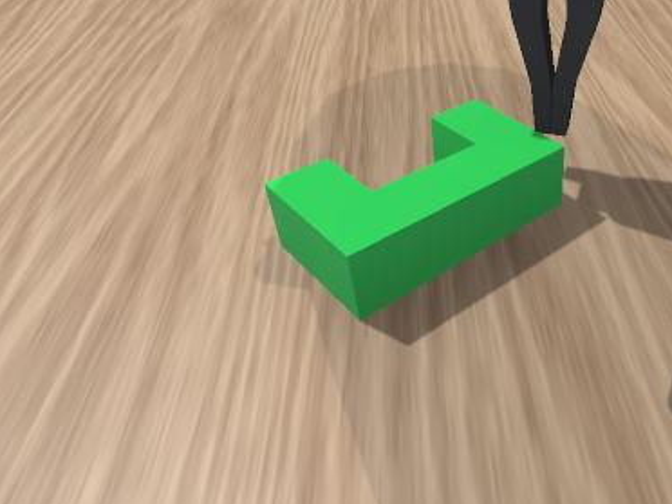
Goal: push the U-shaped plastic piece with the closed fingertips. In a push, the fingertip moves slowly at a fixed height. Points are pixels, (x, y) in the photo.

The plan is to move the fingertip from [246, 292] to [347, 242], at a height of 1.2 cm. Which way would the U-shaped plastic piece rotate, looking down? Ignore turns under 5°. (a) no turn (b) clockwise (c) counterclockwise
a
